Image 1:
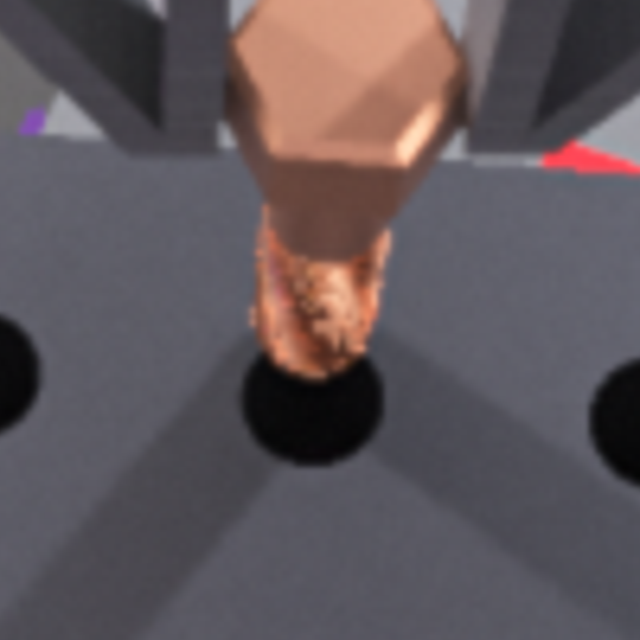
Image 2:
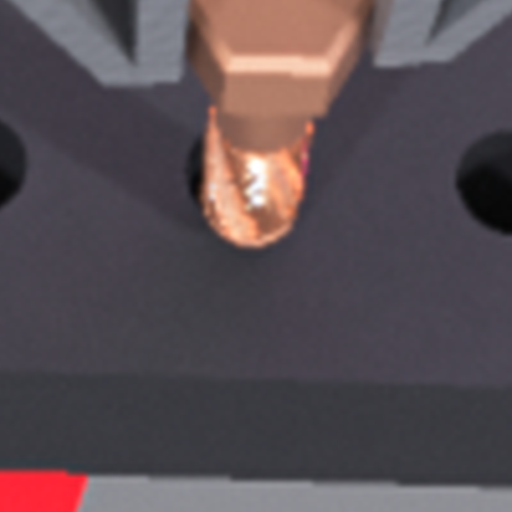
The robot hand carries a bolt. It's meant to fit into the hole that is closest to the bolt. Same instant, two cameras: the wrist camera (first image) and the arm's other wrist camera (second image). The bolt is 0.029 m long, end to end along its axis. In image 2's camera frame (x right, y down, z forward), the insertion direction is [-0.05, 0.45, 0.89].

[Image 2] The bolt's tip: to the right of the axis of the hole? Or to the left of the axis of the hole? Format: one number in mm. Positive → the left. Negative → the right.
-0.9

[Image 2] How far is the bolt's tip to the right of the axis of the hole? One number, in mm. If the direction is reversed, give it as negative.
+0.9

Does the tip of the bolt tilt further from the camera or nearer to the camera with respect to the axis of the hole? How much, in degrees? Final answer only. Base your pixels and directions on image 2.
further, 1°

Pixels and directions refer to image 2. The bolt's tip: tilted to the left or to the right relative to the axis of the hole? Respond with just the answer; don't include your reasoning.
right

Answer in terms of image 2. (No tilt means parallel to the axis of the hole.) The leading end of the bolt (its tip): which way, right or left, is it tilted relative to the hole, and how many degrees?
Right, 3°
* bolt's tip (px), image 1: (312, 321)
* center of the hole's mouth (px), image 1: (312, 399)
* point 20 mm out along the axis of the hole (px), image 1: (310, 236)
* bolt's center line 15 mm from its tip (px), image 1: (328, 196)
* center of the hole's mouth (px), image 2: (242, 173)
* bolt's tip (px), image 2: (250, 202)
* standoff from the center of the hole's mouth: 2.6 mm
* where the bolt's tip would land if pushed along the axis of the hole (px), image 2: (246, 218)
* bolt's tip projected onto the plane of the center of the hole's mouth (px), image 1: (312, 341)

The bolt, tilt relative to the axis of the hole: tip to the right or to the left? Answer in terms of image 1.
left

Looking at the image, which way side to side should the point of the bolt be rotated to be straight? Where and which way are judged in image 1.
Right
